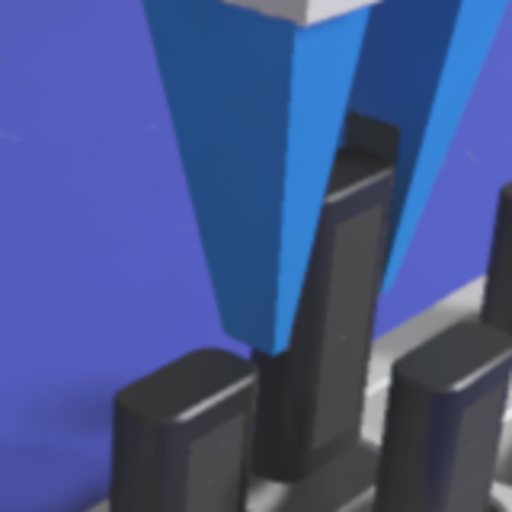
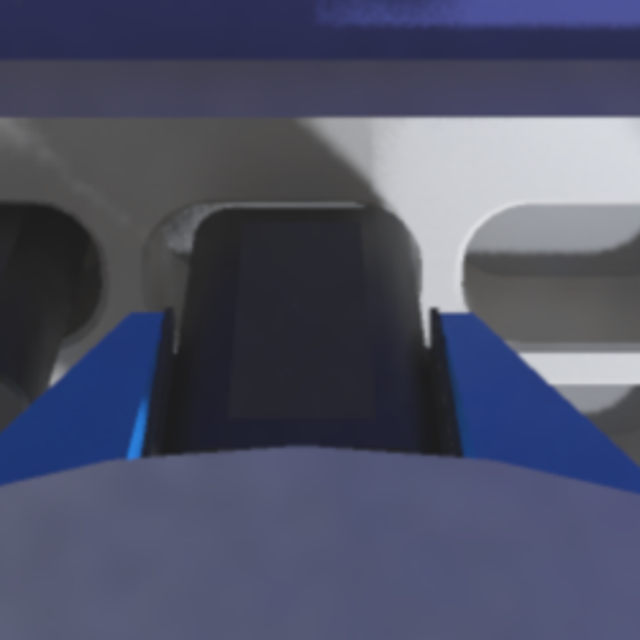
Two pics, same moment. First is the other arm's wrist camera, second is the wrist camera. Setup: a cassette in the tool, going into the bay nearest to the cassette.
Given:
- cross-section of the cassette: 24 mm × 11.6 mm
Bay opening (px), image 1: (312, 474)
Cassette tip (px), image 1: (301, 450)
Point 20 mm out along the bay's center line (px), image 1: (323, 366)
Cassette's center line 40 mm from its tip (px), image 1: (325, 227)
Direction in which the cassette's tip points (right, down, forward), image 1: [-0.10, 0.83, 0.55]
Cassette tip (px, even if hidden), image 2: (301, 252)
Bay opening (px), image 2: (281, 277)
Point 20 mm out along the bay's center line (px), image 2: (279, 367)
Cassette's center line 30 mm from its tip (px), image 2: (301, 393)
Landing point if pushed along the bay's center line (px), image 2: (301, 245)
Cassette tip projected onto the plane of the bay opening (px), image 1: (300, 460)
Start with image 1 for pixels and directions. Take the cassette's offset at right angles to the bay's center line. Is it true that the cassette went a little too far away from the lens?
Yes
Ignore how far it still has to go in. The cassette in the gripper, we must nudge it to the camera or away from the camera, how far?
To the camera, 4.0 mm.
